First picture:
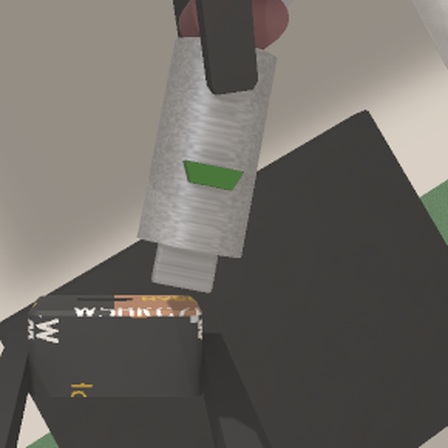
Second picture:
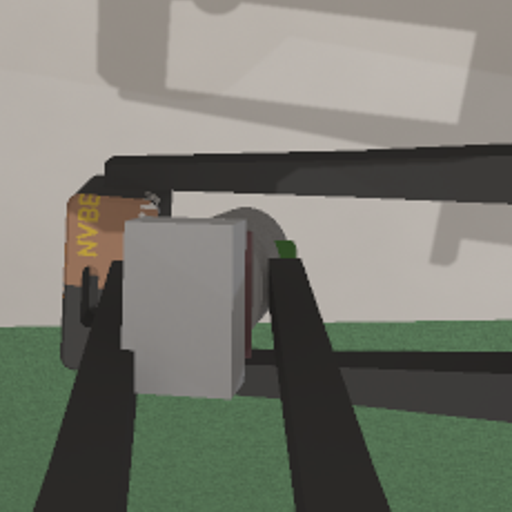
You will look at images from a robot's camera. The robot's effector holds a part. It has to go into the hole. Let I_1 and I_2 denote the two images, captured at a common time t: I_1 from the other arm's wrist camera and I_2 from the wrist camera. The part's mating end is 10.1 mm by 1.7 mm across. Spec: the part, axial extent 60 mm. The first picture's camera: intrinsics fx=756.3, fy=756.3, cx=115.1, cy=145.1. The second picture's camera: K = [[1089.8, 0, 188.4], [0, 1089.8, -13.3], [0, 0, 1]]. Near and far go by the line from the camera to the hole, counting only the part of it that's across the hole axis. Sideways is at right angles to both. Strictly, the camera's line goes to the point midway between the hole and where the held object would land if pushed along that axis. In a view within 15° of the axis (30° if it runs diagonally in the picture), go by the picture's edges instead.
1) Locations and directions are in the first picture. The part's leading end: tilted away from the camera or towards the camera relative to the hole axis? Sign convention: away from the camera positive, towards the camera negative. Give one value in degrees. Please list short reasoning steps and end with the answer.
If it were straight, the part would be seen about 80° from end-on
It's seen about 85° from end-on
Its rear end leans 85 - 80 = 5° away from the camera, so its leading end points towards the camera
Answer: -5
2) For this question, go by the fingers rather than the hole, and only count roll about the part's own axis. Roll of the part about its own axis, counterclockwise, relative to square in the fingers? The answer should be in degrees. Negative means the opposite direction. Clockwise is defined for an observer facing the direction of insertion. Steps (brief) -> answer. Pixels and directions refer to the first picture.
Across its leading end, its midline runs from (153, 281) to (209, 292)
Square in the fingers, that would run from (153, 282) to (208, 292)
So it's rolled about 2° clockwise
Answer: -2
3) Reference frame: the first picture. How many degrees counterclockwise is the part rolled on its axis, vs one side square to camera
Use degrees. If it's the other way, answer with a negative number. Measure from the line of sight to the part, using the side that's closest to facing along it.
10
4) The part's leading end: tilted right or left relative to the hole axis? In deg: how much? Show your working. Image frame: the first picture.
Leading end at (181, 287)
30 mm back along its center line: (214, 108)
If it were straight, that would be at (180, 103)
The difference has a component of 34.8 px right
At about 6.07 px/mm, that's 34.8 / 6.07 = 5.7 mm
Its rear end leans asin(5.7 / 30) = 11° that way, so its leading end points left
Answer: left, 11°
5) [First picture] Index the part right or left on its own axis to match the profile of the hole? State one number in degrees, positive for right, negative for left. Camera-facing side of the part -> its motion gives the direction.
-4
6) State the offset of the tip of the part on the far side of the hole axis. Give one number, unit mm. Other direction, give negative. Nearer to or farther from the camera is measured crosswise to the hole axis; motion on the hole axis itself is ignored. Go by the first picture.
-29.5
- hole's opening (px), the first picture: (105, 299)
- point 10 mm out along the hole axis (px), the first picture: (105, 250)
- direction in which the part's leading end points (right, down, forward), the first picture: [-0.19, 0.98, -0.08]
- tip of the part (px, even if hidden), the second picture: (252, 256)
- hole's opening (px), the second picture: (89, 296)
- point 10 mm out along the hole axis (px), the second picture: (75, 316)
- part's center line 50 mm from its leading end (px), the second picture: (194, 296)
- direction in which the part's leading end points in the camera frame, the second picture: [0.20, 0.14, 0.97]
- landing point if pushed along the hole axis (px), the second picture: (256, 243)
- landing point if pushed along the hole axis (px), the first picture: (181, 334)
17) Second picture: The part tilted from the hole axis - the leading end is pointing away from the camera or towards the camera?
away
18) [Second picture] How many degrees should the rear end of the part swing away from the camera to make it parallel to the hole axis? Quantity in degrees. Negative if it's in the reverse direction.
9
